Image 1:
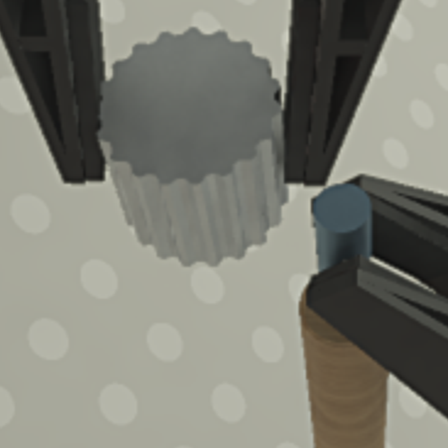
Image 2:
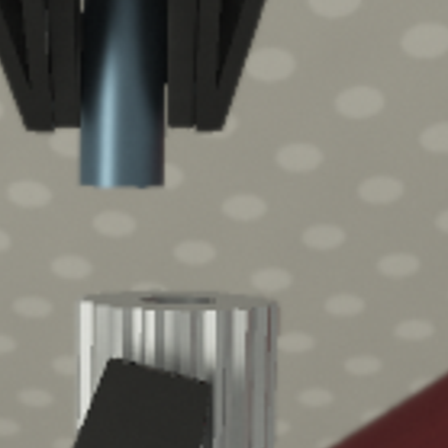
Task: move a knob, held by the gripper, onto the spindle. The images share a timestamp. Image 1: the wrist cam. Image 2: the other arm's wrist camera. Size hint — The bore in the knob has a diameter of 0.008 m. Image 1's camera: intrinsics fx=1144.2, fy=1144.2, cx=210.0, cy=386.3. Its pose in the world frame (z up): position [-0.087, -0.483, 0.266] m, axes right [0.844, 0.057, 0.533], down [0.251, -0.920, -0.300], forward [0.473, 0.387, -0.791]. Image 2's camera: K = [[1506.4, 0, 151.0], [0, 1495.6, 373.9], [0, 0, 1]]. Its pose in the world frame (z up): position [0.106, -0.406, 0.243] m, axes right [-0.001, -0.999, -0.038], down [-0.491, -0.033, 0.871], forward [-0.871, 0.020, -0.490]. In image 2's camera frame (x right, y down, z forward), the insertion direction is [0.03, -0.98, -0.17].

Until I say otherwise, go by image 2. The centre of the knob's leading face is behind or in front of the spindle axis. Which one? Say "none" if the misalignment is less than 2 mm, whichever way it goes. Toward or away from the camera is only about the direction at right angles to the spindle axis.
Behind

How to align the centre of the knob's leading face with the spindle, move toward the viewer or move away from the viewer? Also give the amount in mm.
Toward, 16.5 mm

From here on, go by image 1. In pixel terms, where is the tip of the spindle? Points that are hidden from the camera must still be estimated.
(341, 207)

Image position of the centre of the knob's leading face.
(205, 193)

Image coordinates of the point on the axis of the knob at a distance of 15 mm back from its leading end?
(190, 122)

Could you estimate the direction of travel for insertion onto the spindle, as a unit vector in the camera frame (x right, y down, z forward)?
[0.12, 0.39, 0.91]

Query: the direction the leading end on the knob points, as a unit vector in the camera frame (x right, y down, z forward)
[0.10, 0.38, 0.92]

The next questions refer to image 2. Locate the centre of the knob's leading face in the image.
(177, 300)

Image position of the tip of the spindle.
(121, 185)

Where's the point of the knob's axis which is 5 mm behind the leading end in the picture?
(176, 347)

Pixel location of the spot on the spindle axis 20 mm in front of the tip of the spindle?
(115, 399)

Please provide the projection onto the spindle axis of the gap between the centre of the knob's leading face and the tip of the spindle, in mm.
12.4 mm

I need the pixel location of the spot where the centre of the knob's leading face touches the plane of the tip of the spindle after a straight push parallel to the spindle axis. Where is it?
(181, 179)

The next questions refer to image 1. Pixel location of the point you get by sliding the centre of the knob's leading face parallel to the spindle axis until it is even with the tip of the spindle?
(217, 244)
